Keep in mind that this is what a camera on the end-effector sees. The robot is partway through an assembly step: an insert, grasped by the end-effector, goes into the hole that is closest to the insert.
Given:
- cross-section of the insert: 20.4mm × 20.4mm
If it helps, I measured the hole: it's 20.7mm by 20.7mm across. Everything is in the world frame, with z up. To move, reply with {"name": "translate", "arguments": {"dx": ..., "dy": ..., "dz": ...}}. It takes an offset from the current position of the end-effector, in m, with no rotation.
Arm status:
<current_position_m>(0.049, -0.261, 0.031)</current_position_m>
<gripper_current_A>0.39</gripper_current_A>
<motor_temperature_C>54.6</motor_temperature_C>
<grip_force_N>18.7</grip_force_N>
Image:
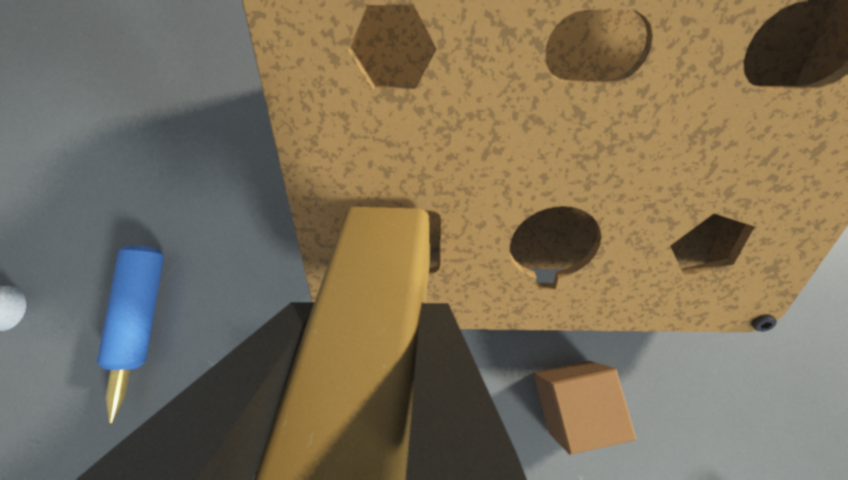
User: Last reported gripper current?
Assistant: 0.39 A
